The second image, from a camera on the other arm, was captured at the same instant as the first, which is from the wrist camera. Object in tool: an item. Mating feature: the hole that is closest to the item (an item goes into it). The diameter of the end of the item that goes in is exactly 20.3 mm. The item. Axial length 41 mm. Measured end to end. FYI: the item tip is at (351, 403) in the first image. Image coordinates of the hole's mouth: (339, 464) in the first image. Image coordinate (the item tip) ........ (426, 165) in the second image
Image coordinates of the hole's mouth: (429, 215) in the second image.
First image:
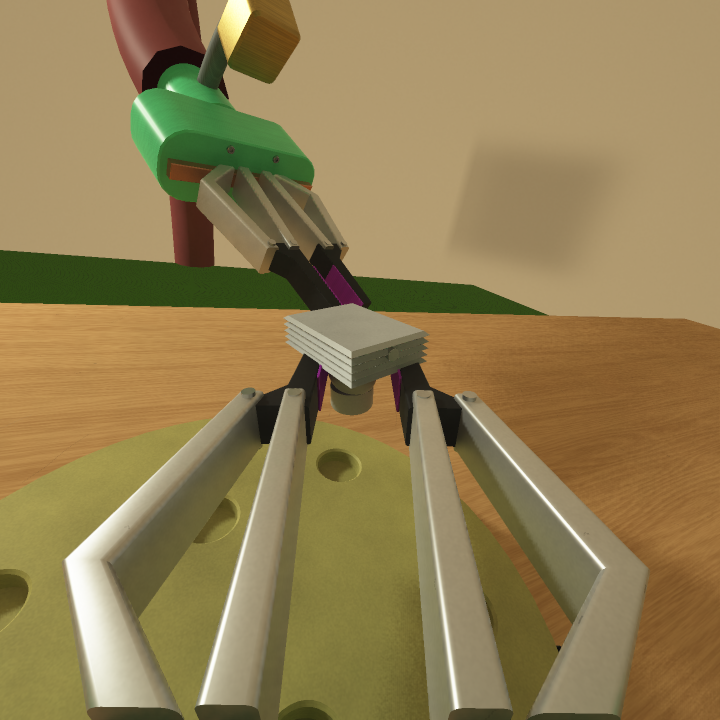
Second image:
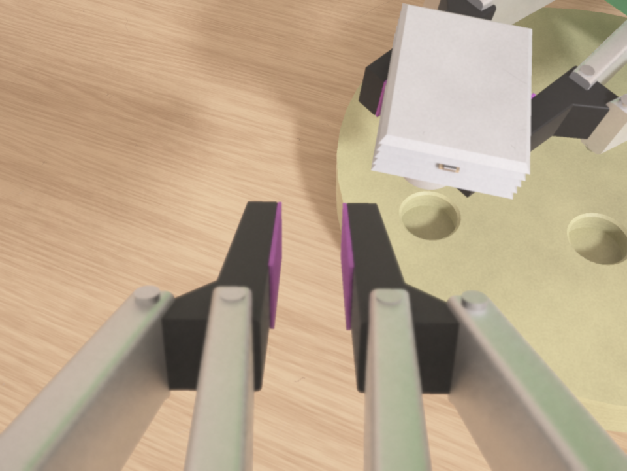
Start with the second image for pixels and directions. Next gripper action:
Swing the item's back end 7.1° left and 4.6° away from the camera, pivoting on its tip. Move the item 4.9 mm right and 5.1 mm away from the camera. Then slide it straight in.
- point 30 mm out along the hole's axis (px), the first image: (347, 415)
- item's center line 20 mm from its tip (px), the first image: (351, 366)
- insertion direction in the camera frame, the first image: [-0.16, 0.89, 0.42]
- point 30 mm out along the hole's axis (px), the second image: (442, 161)
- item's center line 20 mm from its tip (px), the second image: (442, 126)
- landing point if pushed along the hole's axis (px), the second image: (414, 223)
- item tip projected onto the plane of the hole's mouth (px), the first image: (342, 455)

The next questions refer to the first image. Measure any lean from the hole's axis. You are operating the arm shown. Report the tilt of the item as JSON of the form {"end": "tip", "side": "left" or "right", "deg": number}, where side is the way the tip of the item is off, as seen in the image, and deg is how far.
{"end": "tip", "side": "right", "deg": 8.5}

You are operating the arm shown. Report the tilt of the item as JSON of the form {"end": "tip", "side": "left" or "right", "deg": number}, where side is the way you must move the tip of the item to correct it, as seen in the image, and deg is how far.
{"end": "tip", "side": "left", "deg": 8.5}
